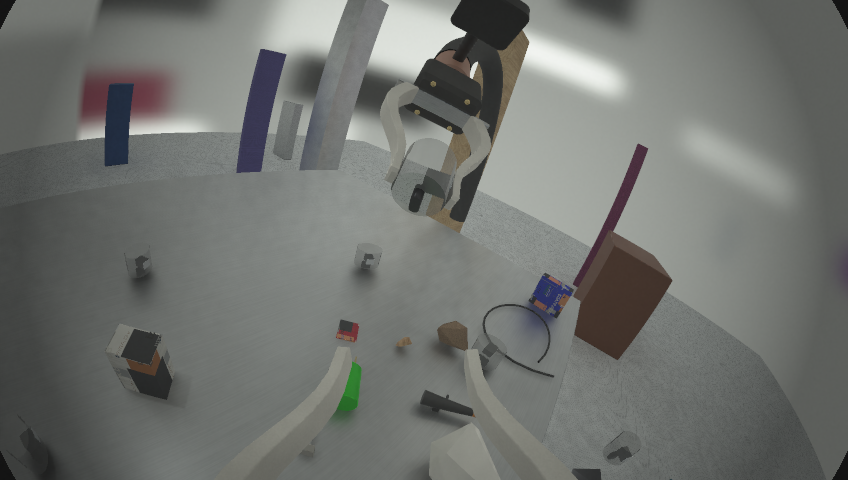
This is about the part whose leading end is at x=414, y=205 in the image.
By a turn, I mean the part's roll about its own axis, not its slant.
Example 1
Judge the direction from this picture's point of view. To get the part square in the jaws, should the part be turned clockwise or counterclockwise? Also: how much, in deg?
14° clockwise
